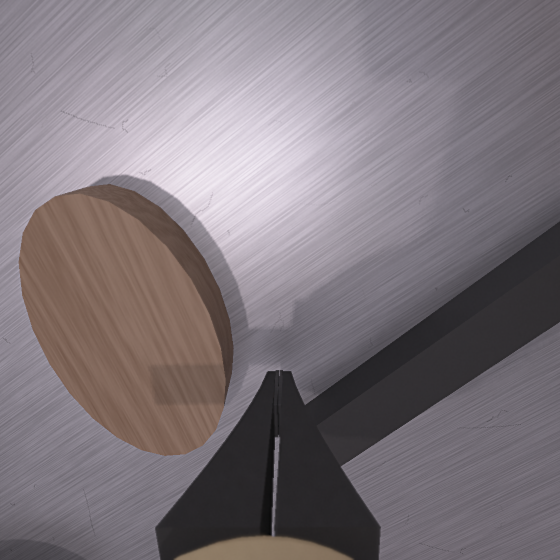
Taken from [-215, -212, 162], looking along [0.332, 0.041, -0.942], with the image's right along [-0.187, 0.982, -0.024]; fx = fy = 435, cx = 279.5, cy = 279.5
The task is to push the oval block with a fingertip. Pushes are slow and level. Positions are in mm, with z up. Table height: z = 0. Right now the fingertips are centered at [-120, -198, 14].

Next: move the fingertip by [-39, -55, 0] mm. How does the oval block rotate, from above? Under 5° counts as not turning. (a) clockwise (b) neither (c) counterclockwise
c
